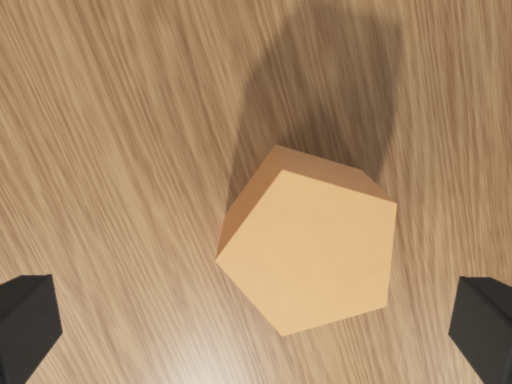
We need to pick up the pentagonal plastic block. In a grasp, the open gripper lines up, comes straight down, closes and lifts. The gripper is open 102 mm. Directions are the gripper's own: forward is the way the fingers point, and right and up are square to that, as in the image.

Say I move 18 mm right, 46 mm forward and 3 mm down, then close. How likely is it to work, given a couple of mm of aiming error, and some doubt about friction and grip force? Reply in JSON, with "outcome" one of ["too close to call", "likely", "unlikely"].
{"outcome": "likely"}

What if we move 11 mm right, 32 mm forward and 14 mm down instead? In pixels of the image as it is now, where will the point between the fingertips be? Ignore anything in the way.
(287, 285)

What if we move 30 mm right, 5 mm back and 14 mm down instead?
(370, 363)

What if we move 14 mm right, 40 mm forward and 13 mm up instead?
(295, 204)
